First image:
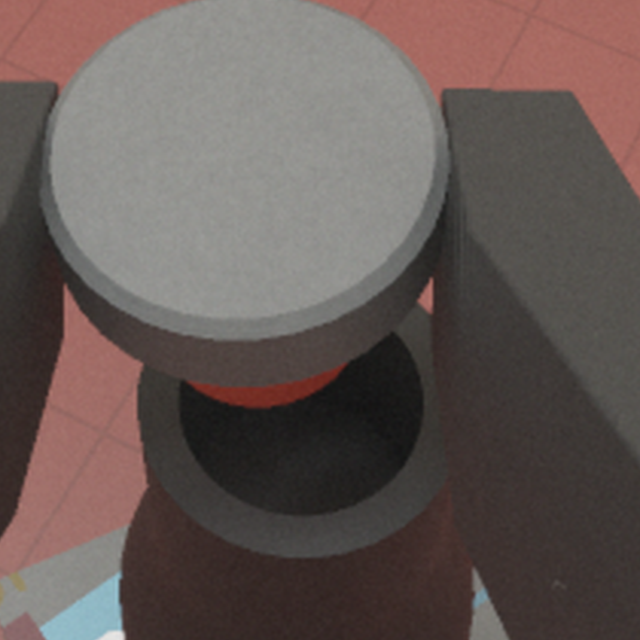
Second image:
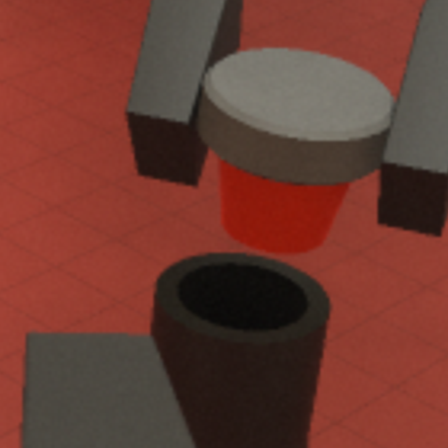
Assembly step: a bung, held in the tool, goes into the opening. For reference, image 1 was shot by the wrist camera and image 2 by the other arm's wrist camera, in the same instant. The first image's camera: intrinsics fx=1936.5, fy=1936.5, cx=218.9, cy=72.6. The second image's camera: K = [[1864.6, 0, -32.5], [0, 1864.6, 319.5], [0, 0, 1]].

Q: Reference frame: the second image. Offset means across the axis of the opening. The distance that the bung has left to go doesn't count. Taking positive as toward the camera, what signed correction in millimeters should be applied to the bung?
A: -1 mm

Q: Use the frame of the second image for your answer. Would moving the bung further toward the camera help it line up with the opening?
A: No

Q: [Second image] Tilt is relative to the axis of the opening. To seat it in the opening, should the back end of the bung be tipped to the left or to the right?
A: left

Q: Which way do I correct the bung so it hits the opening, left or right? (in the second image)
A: left

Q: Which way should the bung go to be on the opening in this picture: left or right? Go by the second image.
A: left

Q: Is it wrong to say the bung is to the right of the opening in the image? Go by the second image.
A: No
